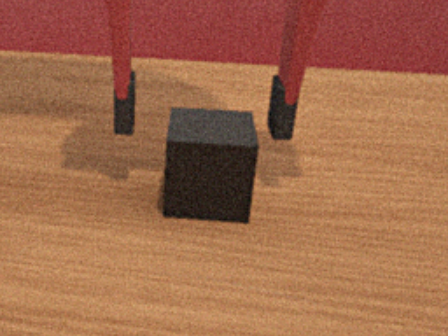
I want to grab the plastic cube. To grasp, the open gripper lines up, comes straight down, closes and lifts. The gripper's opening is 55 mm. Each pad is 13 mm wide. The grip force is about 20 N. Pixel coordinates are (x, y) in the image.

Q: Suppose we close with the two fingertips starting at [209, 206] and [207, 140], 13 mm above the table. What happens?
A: It's held firmly, and lifts cleanly.
